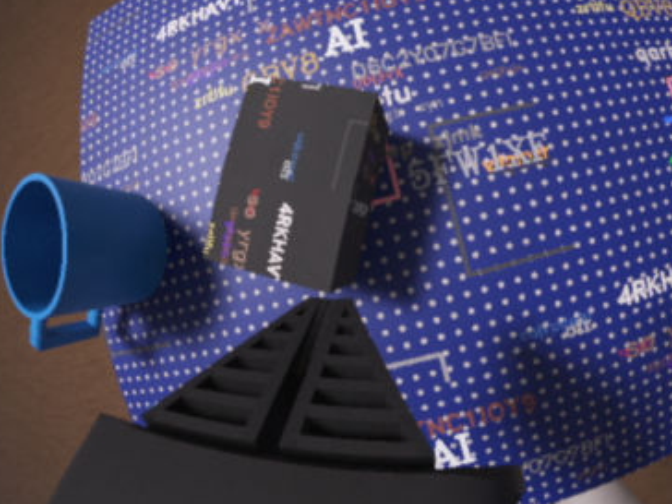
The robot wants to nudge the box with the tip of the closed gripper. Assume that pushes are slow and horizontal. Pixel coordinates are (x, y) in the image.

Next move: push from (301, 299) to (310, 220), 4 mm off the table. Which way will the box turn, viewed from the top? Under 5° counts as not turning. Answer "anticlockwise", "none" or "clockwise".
none
